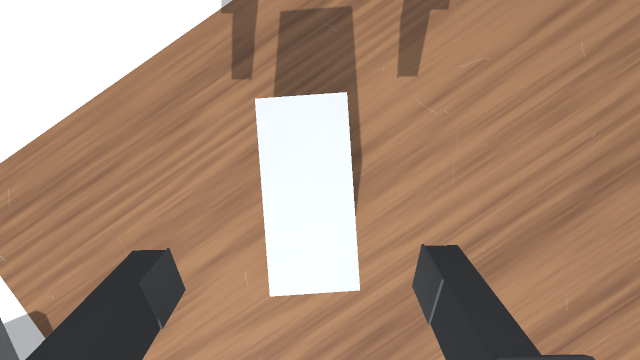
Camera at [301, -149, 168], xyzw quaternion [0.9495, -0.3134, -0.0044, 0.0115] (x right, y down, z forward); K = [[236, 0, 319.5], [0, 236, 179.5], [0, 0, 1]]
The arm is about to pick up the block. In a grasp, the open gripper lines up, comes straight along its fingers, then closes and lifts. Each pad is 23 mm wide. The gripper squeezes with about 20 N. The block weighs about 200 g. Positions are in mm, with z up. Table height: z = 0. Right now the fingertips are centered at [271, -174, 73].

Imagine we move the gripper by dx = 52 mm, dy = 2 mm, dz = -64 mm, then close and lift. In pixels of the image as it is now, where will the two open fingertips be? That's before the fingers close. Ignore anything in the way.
[295, 184] and [439, 181]

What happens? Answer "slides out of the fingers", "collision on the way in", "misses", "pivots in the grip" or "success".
collision on the way in

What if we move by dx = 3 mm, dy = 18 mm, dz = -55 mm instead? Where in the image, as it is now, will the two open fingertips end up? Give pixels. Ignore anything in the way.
[216, 209] and [368, 207]

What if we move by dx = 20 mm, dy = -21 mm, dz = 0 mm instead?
[248, 280] and [486, 276]

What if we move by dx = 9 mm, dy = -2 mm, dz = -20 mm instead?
[219, 246] and [416, 242]

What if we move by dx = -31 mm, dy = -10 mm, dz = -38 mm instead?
[185, 289] and [355, 286]
